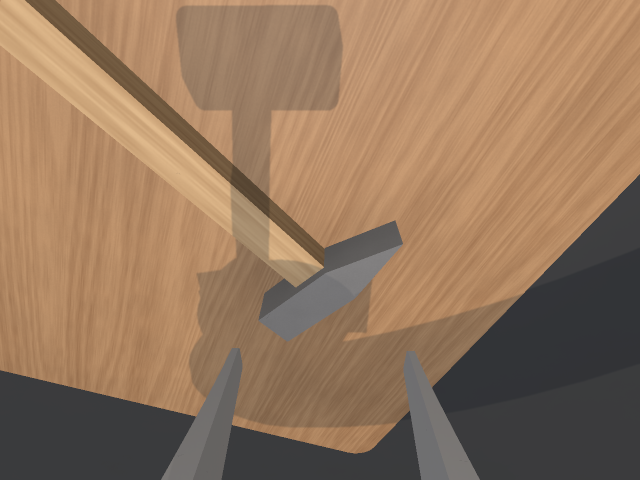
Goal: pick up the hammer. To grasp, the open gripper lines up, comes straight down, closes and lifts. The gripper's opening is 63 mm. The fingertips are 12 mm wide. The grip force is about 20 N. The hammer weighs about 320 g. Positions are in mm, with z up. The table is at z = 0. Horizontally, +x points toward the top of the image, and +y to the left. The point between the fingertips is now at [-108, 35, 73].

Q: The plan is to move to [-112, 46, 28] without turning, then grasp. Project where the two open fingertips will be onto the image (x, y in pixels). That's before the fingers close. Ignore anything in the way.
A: [238, 288] and [364, 290]

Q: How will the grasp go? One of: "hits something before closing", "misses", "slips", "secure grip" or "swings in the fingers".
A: misses

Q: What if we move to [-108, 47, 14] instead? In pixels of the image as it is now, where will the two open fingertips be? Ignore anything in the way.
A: [240, 264] and [360, 266]

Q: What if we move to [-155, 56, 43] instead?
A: [223, 369] and [342, 371]
